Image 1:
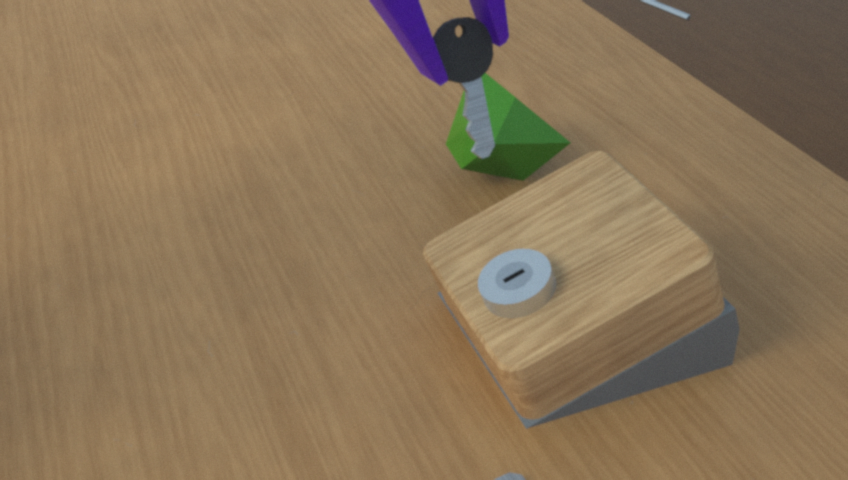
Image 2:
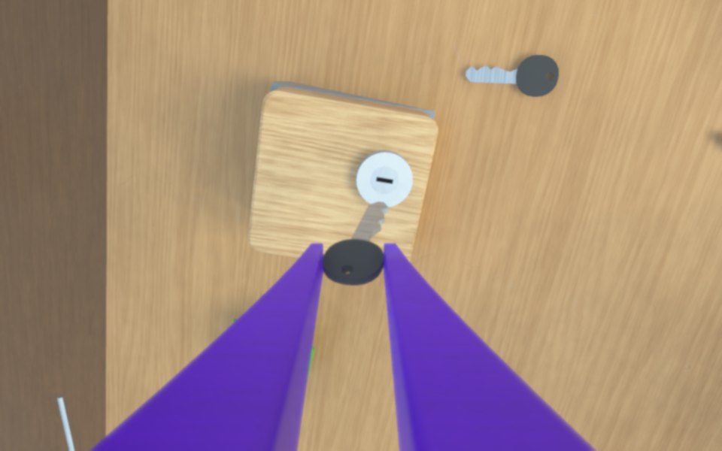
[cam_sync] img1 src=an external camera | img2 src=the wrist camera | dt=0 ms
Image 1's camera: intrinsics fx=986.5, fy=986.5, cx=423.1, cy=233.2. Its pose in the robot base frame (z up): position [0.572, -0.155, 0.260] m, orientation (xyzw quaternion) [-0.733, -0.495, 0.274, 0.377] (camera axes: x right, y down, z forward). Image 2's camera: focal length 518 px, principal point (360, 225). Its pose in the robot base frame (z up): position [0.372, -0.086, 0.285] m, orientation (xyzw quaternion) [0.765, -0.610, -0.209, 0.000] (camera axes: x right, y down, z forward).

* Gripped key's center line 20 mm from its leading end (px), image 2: (366, 234)
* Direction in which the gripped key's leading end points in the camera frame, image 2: [0.29, -0.57, 0.77]
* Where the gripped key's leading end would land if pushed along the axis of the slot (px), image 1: (529, 275)
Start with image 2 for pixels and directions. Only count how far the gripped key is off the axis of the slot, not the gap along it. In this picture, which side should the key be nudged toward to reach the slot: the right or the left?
It should be nudged toward the right.
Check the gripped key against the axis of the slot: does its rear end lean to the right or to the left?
Left
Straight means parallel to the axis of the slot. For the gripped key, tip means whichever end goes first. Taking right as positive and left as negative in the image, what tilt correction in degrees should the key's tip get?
-17°
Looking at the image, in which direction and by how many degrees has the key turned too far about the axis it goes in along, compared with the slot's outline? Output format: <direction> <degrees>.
counterclockwise 10
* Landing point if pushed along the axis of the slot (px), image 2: (376, 170)
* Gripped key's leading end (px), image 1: (484, 157)
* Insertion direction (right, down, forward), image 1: [0.33, 0.71, 0.63]
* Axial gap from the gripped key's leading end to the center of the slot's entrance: 57.0 mm
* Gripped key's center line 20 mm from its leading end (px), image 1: (472, 97)
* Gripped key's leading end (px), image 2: (381, 204)
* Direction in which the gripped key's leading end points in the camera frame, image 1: [0.21, 0.93, 0.29]
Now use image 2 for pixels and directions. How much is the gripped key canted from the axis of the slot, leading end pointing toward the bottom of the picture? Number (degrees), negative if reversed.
-17
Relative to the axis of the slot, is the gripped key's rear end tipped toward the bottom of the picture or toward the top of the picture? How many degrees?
17 degrees down
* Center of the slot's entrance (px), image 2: (384, 180)
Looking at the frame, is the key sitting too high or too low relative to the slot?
Too high
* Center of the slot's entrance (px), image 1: (514, 275)
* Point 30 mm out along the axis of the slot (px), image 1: (490, 216)
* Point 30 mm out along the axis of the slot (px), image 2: (387, 197)
